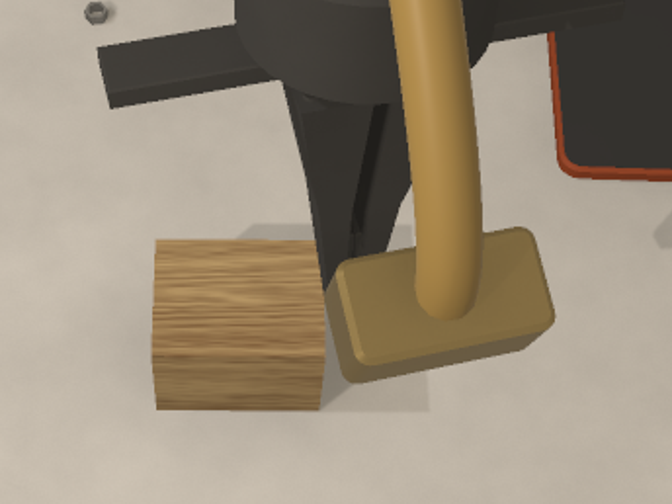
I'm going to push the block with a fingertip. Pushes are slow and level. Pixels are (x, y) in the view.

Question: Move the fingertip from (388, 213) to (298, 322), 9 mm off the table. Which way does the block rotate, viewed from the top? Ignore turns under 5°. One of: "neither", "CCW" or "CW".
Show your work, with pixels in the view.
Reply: In the view, it goes mostly down.
The center of mass is at (238, 326). Projected to the push's height, it's at (238, 342).
The push's line passes right of the center of mass.
Pushing down, right of the center of mass, turns it clockwise.
Answer: CW
